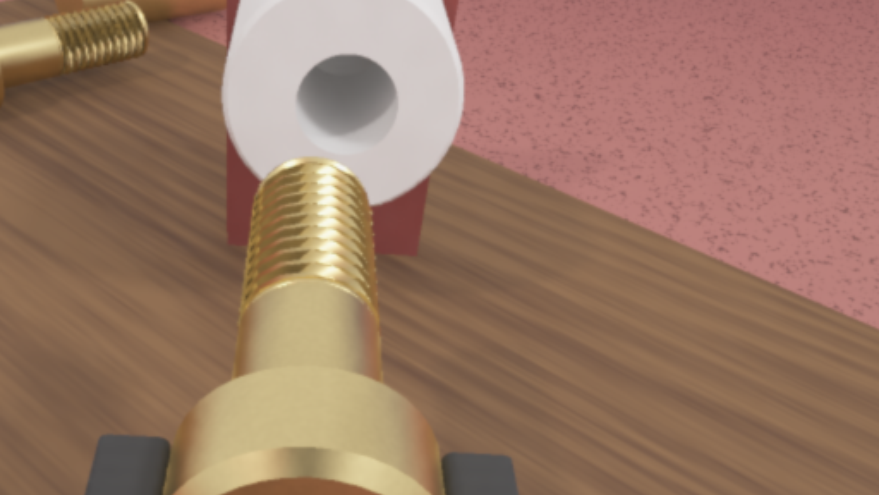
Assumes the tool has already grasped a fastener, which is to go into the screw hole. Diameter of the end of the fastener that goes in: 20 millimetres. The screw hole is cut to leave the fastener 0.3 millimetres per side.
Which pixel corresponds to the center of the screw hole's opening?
(346,106)

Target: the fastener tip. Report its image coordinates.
(311,208)

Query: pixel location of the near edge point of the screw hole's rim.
(346,53)

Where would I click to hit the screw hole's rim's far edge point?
(346,154)

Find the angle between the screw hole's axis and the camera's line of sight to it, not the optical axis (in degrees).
23°

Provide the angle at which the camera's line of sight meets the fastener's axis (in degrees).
29°

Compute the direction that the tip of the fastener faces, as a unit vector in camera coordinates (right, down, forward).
[0.01, -0.67, 0.74]

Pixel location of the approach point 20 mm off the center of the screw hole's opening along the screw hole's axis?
(348,151)

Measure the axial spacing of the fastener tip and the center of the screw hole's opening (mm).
38.5 mm

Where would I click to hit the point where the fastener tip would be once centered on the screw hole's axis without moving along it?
(350,201)

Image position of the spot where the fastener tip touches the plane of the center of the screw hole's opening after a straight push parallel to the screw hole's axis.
(313,112)

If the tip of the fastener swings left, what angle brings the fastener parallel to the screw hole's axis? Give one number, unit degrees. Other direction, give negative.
0

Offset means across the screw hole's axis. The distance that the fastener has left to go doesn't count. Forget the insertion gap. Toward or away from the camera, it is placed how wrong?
Too far away from the camera

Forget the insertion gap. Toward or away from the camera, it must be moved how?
Toward the camera

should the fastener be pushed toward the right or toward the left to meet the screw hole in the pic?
toward the right

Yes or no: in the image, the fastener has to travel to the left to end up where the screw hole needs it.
No
